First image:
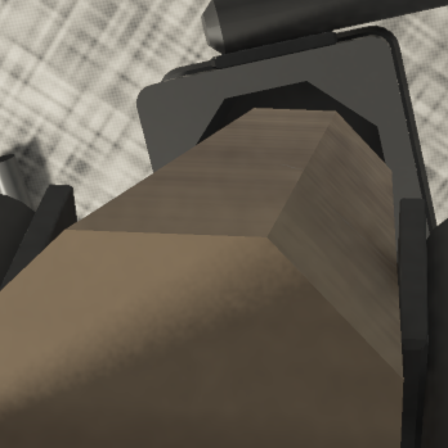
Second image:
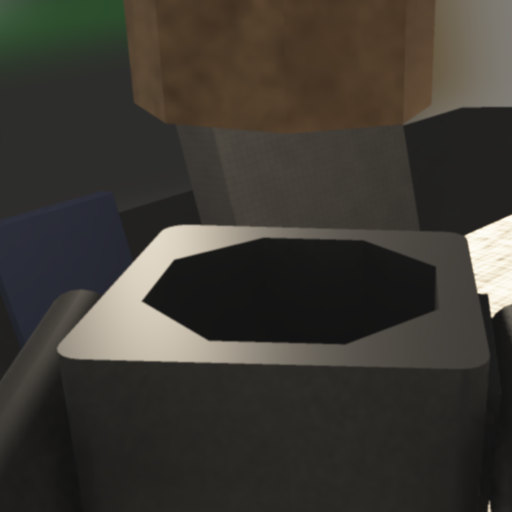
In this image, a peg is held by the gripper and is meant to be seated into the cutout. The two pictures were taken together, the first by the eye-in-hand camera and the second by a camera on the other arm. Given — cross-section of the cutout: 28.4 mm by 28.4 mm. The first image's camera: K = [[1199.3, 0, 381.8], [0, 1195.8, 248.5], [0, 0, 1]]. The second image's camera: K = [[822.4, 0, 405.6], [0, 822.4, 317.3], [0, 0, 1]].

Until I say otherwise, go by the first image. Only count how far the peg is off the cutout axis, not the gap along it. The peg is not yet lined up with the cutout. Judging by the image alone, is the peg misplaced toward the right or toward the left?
Toward the right

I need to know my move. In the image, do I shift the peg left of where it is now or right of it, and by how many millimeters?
Left of it, 2 mm

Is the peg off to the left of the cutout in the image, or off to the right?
It's off to the right.
